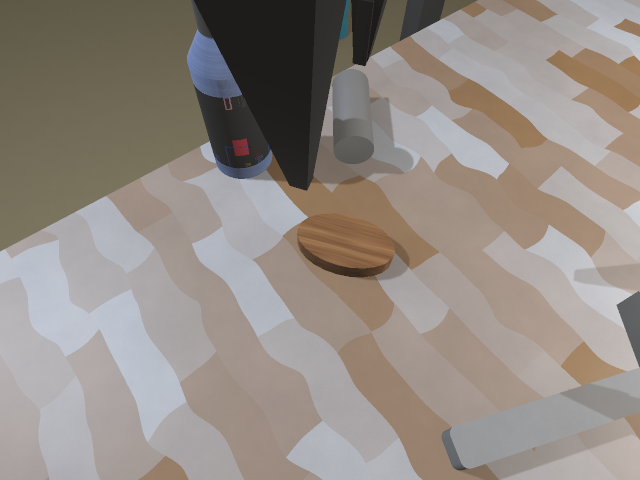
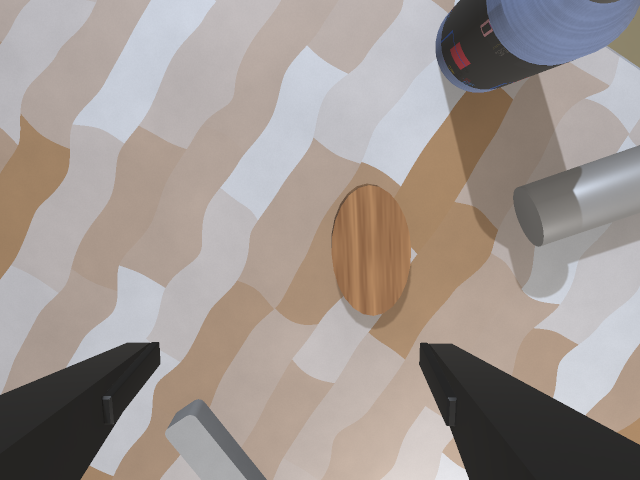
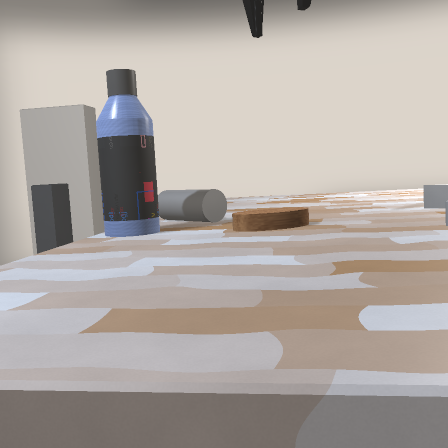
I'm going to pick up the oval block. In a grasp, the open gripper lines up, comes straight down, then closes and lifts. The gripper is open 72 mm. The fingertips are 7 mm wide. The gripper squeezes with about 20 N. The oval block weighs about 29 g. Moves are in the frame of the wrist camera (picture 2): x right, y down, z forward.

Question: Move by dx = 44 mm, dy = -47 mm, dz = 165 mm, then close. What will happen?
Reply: It's held firmly, and lifts cleanly.
